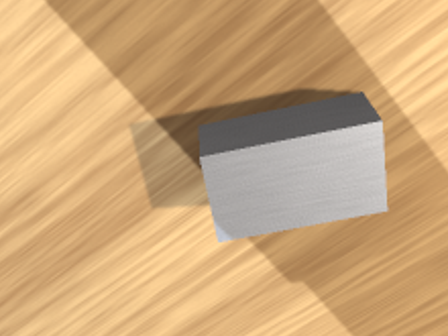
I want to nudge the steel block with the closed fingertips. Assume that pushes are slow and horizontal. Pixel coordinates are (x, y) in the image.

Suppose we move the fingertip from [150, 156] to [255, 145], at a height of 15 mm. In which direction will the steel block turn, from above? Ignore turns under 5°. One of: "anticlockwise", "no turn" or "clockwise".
clockwise

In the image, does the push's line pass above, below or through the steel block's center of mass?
Above it

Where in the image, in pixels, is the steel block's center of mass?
[290, 167]
